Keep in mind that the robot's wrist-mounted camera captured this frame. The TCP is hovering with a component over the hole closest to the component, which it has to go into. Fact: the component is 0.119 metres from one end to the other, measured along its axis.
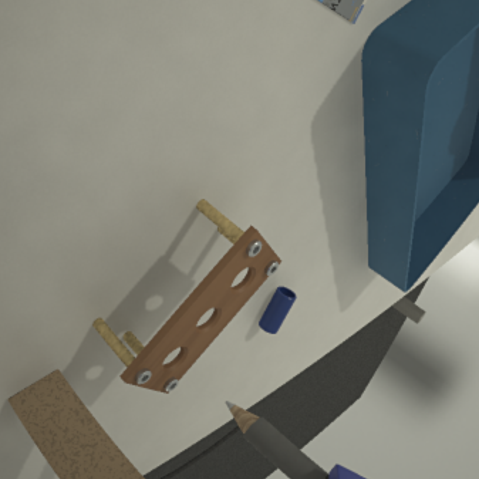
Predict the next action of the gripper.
Swing the component's rear end 5° towards the camera, pivoting on its leading end. Move the component 2.5 mm left and 4.4 mm towards the camera. Then guide it straight in.
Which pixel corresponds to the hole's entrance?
[175, 359]
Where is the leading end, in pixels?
[226, 401]
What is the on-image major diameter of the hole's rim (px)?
28 px
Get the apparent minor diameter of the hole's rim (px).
13 px
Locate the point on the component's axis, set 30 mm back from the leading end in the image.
[284, 455]
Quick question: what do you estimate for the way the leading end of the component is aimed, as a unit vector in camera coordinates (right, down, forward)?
[-0.76, -0.55, 0.35]
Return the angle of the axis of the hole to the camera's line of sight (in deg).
64°
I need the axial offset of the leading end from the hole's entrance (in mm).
25.3 mm
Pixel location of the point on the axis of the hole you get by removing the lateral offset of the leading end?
[218, 403]
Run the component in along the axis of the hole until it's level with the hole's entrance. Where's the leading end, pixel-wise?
[183, 358]
